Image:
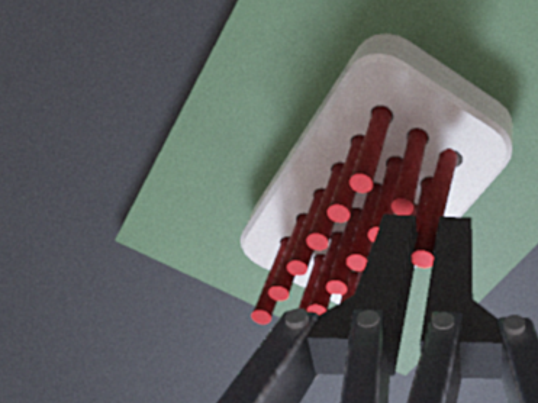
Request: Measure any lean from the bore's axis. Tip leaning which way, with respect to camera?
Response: Toward the camera.
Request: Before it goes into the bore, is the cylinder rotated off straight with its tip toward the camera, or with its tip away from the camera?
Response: It's rotated with its tip toward the camera.
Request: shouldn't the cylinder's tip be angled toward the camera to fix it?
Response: no
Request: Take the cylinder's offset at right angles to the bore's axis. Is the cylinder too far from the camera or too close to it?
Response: Too close to the camera, by 6.1 mm.
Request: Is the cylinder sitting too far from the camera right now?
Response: No
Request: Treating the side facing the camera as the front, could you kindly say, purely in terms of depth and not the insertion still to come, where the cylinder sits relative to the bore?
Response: In front of it
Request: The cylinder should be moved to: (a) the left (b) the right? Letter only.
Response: b
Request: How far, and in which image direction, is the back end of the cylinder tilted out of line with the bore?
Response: 3.0° to the left
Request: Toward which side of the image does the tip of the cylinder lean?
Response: Right
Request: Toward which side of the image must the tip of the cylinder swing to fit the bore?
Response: Left
